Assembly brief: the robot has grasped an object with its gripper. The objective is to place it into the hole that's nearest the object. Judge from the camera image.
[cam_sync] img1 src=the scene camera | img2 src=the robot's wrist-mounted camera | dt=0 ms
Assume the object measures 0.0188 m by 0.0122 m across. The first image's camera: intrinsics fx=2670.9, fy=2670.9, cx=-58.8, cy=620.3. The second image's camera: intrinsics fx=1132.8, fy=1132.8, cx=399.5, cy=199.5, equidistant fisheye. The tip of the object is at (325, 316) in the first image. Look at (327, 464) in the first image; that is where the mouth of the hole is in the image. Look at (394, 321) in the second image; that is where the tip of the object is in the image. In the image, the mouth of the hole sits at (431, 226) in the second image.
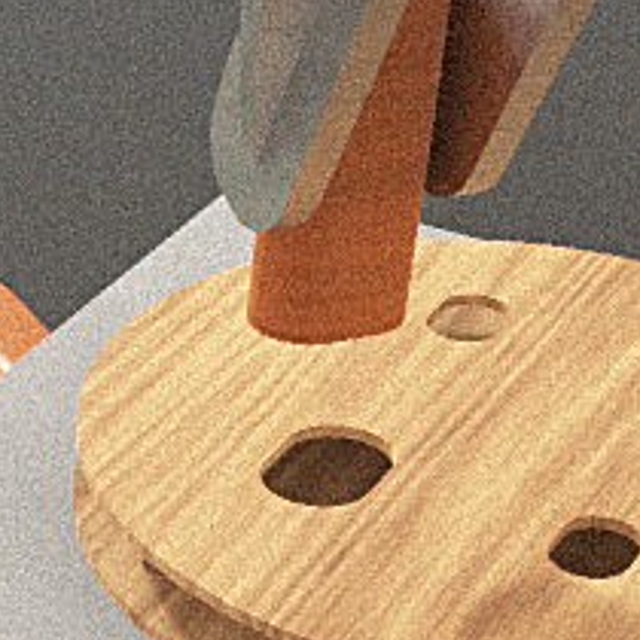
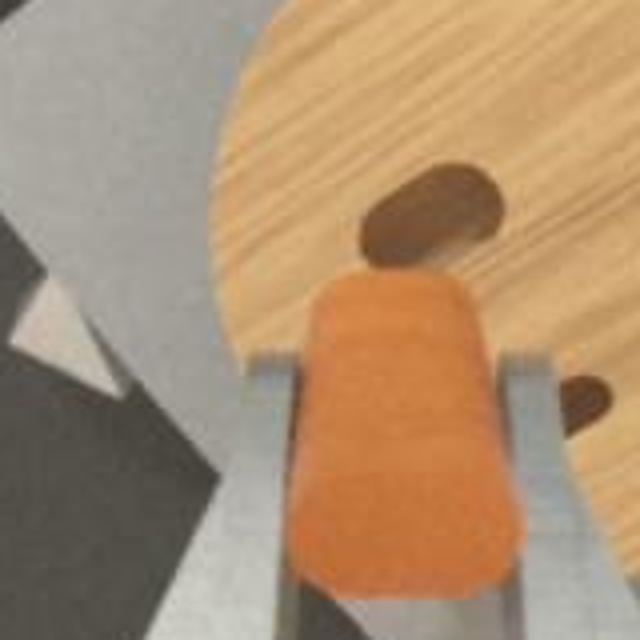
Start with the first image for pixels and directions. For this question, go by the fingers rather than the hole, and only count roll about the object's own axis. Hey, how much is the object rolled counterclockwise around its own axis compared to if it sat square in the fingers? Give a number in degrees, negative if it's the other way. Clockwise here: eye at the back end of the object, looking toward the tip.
0
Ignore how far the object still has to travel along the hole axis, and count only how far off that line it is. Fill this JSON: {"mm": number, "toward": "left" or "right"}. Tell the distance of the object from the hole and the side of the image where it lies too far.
{"mm": 2.1, "toward": "left"}
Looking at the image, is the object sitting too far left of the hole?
Yes
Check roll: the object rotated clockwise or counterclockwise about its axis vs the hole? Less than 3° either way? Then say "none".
Clockwise
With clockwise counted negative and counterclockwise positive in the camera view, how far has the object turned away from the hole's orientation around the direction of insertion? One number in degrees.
-35°
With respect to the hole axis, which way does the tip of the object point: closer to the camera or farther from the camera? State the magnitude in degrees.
2° closer
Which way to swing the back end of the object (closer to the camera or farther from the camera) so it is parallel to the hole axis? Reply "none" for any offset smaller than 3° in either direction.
none
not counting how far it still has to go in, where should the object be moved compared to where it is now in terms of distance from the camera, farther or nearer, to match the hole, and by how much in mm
farther, 5.0 mm
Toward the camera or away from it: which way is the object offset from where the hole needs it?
Toward
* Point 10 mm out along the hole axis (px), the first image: (336, 392)
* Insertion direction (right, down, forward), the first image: [-0.02, 0.83, 0.56]
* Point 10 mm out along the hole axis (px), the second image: (433, 255)
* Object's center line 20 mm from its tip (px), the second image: (398, 407)
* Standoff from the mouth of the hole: 22.3 mm
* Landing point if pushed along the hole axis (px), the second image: (396, 248)
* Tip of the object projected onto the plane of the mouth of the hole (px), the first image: (307, 484)
